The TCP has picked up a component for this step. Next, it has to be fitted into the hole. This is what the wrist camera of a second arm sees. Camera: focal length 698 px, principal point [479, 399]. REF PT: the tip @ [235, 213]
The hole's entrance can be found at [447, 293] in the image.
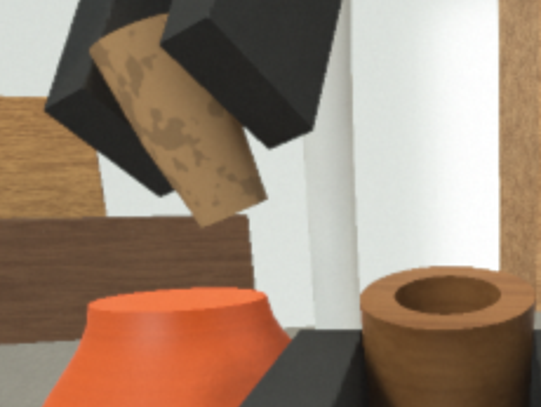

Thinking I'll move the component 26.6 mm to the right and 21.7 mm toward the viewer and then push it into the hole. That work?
Not yet. Swing the component's rear end 19 deg to the right and 10 deg toward the viewer, pivoting on its tip. Then make that move, and guide it straight in.
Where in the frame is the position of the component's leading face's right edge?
[268, 199]
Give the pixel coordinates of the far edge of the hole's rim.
[439, 276]
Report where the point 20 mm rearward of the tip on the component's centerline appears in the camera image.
[160, 66]
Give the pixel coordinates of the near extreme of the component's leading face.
[228, 216]
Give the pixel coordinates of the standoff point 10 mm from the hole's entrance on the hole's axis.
[445, 214]
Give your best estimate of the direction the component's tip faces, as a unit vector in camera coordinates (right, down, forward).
[0.36, 0.85, 0.38]
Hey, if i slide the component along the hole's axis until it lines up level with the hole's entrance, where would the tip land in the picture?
[242, 255]
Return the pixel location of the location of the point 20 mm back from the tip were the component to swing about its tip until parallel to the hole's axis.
[207, 55]
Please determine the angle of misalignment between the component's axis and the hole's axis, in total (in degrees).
21 deg
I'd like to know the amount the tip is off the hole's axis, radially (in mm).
34.3 mm
